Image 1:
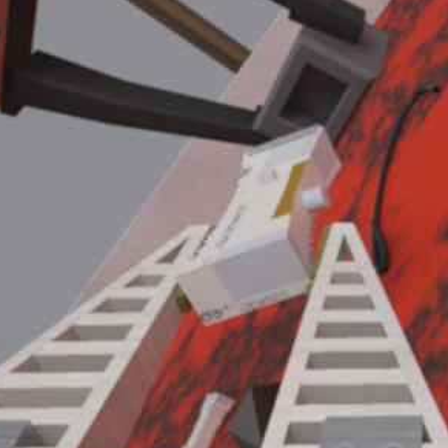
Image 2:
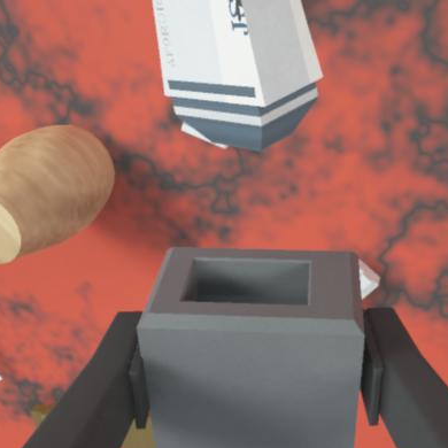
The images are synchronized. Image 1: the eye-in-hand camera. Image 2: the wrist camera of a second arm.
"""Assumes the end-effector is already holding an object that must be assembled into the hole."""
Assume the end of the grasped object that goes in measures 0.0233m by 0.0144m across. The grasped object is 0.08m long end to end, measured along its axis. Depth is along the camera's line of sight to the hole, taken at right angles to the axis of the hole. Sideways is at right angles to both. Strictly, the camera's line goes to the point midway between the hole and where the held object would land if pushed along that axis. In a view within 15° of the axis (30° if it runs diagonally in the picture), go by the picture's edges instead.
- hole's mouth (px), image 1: (313, 102)
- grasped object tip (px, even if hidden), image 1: (297, 148)
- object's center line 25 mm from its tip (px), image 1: (285, 180)
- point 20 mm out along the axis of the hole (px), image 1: (302, 128)
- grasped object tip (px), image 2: (251, 138)
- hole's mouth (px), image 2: (248, 279)
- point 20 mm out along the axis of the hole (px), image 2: (245, 194)
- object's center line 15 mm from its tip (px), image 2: (234, 57)
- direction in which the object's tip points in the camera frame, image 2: [0.19, 0.81, 0.55]
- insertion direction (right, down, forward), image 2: [0.02, 0.82, 0.57]
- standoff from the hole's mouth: 3.07 cm
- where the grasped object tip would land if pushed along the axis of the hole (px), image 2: (255, 276)
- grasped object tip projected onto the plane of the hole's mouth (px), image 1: (316, 106)
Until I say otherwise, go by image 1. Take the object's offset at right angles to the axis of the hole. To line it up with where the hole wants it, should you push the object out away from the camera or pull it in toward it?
Pull in
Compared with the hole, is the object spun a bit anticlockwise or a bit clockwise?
clockwise
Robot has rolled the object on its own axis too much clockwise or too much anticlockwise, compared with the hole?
clockwise
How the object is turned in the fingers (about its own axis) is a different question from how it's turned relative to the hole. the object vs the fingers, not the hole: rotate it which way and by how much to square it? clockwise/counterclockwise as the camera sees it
clockwise, 18°
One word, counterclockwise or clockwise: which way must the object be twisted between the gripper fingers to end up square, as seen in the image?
clockwise
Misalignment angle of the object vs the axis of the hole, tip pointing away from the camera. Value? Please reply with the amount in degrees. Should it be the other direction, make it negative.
10
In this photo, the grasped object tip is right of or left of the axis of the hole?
right
